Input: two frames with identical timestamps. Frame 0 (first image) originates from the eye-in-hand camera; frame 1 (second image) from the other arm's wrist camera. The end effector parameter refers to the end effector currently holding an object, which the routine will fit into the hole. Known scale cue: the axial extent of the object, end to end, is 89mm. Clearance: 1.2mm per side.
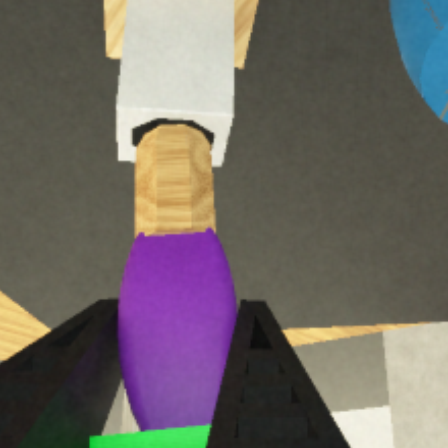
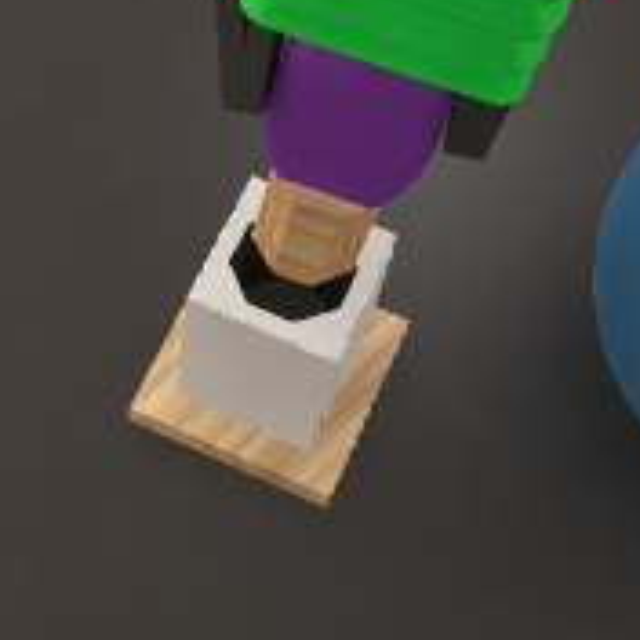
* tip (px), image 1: (173, 138)
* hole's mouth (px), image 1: (172, 139)
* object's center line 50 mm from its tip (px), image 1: (180, 379)
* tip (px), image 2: (302, 247)
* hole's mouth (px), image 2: (293, 265)
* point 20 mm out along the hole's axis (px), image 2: (309, 192)
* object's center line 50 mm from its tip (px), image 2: (379, 47)
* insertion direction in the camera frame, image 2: [-0.02, 0.48, 0.88]
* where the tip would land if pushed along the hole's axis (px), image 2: (301, 251)
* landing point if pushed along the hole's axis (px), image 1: (174, 133)
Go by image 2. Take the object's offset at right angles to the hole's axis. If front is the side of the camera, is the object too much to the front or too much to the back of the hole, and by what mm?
Too much to the back, 2.7 mm.
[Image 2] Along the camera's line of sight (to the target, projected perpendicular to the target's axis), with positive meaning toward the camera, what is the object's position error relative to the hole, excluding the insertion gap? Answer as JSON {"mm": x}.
{"mm": -2.7}
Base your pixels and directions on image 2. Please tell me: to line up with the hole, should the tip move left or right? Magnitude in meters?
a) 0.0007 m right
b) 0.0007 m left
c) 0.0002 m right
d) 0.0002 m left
b
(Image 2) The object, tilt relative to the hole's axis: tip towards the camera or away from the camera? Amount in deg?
away, 1°
